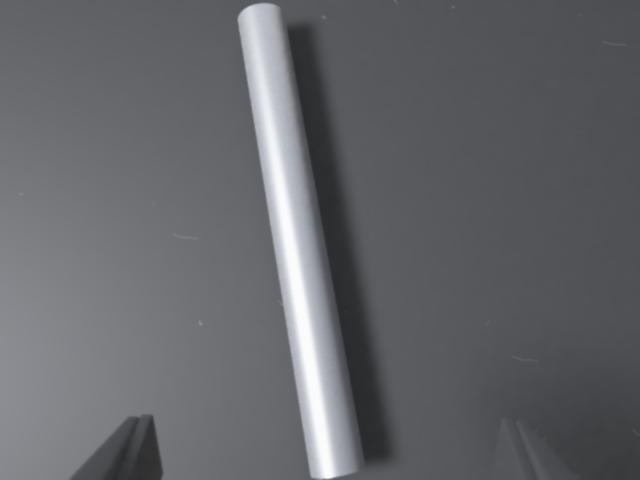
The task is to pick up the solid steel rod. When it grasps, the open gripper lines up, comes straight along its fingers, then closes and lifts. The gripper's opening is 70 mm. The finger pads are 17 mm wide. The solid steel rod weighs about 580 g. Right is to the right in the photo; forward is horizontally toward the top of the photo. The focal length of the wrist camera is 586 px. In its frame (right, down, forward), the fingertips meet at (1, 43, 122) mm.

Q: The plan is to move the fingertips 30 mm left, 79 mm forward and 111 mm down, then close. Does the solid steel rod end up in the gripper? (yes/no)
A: yes

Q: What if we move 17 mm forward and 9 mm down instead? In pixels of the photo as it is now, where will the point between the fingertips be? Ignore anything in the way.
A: (326, 362)
